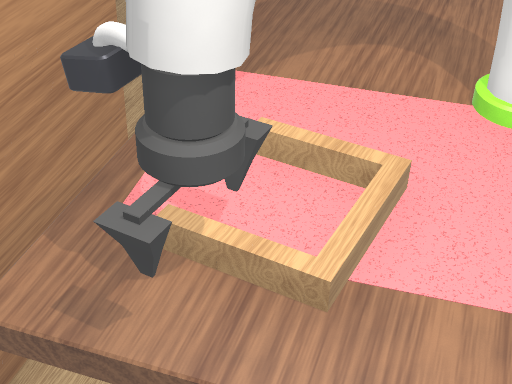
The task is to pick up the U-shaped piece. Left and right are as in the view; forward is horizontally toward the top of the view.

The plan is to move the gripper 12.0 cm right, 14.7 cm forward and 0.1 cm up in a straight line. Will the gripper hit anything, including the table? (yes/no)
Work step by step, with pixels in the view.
Path of the gripper's tip: (193, 228) to (350, 120)
Height above the table: 4.5 cm to 4.5 cm
Nothing is in the way.
Answer: no
